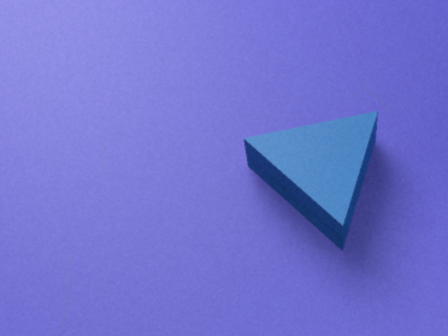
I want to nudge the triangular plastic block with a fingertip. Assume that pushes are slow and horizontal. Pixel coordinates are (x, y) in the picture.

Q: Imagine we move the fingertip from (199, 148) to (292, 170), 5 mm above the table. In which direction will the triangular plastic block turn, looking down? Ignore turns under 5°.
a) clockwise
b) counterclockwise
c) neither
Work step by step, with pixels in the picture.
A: In the picture, it goes mostly right.
The center of mass is at (321, 170). Projected to the push's height, it's at (321, 178).
The push's line passes through the center of mass.
Pushing right, through the center of mass, slides it with almost no turn.
Answer: c
